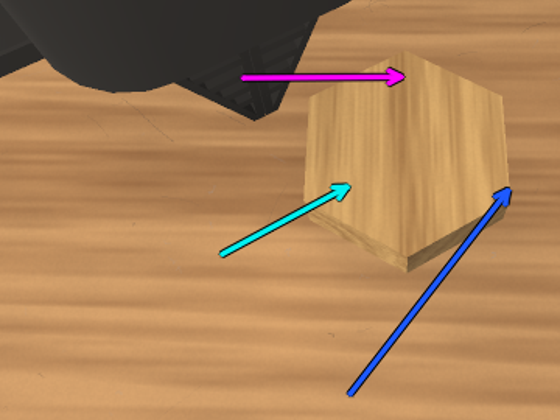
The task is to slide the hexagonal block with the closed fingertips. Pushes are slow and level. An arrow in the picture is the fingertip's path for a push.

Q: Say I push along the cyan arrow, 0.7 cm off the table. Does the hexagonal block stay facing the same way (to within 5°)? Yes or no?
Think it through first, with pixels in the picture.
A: The push goes from [222, 254] to [346, 187].
In the picture, it goes mostly right.
The center of mass is at [405, 158].
The push's line passes through the center of mass.
Pushing right, through the center of mass, slides it with almost no turn.
Answer: Yes
